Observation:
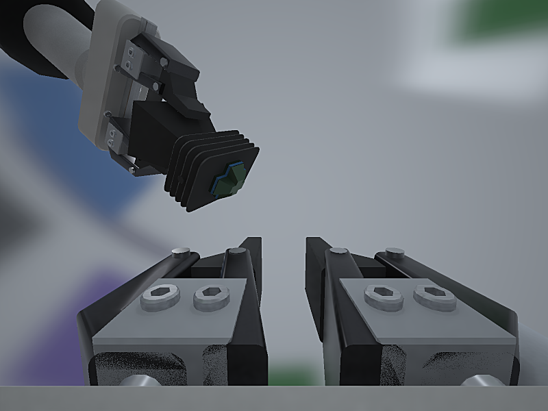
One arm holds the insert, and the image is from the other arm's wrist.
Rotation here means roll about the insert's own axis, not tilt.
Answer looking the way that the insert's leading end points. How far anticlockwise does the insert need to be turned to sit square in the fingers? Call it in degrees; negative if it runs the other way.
8.8
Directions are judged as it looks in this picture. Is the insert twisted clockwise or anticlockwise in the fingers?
Anticlockwise
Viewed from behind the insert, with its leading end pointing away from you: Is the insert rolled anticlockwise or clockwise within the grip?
Clockwise
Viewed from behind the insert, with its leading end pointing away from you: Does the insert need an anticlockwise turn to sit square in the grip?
Yes
